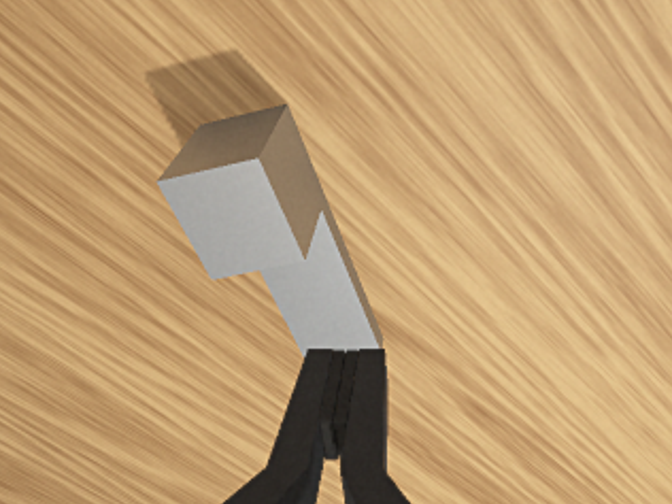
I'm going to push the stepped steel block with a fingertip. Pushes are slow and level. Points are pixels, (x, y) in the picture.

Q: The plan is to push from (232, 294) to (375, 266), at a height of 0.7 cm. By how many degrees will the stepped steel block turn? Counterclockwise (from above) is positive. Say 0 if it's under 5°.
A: 48
